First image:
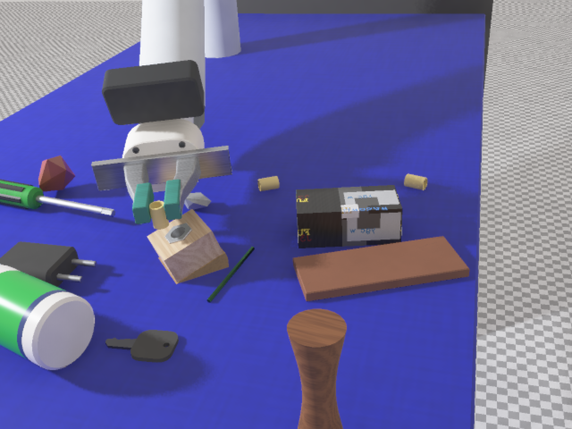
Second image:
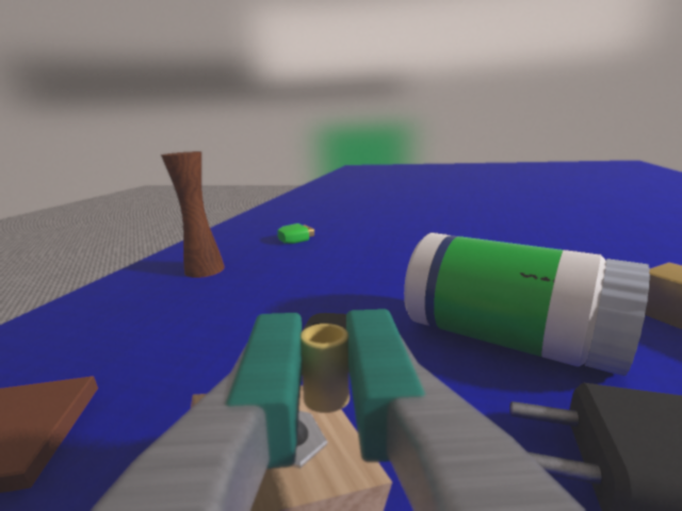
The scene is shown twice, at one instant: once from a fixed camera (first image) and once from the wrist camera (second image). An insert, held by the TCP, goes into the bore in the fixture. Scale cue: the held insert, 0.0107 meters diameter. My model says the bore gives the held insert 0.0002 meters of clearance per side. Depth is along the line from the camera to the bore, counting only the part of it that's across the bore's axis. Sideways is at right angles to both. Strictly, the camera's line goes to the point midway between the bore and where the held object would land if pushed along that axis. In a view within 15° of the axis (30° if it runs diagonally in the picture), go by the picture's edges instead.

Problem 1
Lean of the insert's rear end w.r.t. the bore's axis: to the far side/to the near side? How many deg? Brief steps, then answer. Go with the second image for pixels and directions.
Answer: If it were straight, the insert would be seen about 57° from end-on
It's seen about 53° from end-on
Its rear end leans 57 - 53 = 4° to the near side, so its tip points to the far side
Answer: Near side, 4 deg
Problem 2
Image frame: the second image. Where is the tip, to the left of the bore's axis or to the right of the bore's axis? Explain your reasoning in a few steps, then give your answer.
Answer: Tip at [326, 397], bore at [285, 430]
Gap along the axis ≈ 10.3 mm
Pushed straight in, it lands at [317, 435]
Its miss has a component of 31.7 px right
Scale that way ≈ 4.21 px/mm
Offset = 31.7 / 4.21 = 7.5 mm
Answer: Right
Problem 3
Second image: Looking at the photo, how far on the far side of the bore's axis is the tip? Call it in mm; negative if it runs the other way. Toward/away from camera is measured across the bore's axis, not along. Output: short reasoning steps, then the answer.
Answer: The second image: tip at [326, 397], bore at [285, 430]
The first image: tip at [161, 225], bore at [178, 232]
Let g be the gap along the axis, d the offset away from the second image's camera, and s the offset to the right in the second image
s ≈ 7.5 mm
In the second image it looks 8.5 mm out along the axis: 0.78 g + 0.62 d - 0.03 s = 8.5
In the first image it looks 9.9 mm out along the axis: 0.84 g - 0.49 d + 0.23 s = 9.9
Solving: g = 10.3 mm, d = 1.1 mm
Answer: 1.1
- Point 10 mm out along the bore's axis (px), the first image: [171, 221]
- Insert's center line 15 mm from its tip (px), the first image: [157, 206]
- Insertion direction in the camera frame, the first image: [0.33, 0.74, 0.59]
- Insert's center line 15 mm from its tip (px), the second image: [324, 339]
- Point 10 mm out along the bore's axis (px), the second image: [293, 393]
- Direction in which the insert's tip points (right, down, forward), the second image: [0.02, 0.96, 0.29]
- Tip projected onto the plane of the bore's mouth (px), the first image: [167, 236]
